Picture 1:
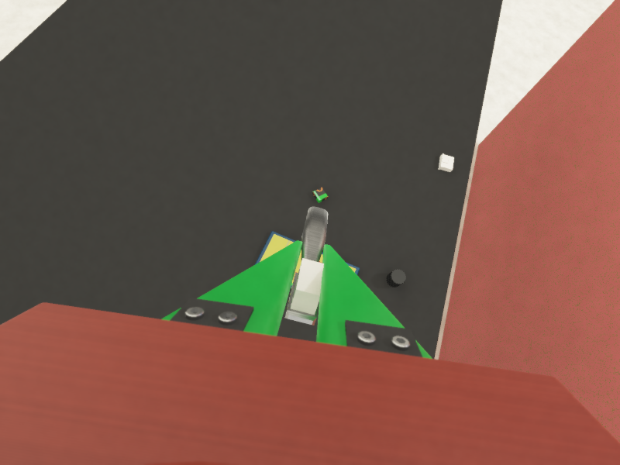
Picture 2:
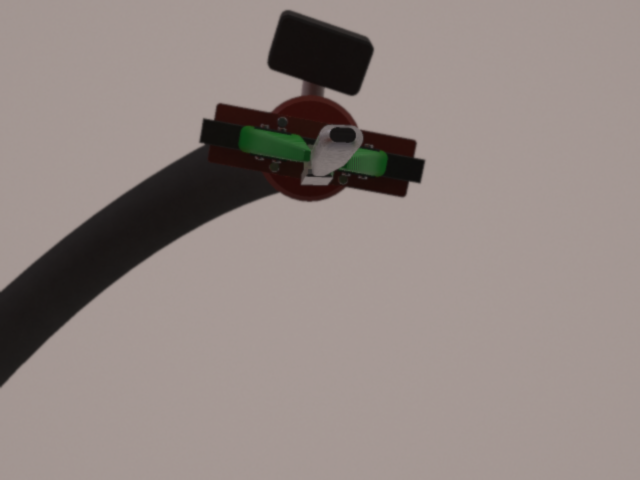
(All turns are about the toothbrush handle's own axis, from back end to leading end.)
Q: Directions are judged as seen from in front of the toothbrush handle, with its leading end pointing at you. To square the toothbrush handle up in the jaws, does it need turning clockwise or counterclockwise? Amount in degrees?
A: Clockwise, 8°
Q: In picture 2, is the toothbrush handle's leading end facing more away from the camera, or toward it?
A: Toward
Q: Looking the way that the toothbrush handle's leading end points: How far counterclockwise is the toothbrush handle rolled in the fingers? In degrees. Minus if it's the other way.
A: -8
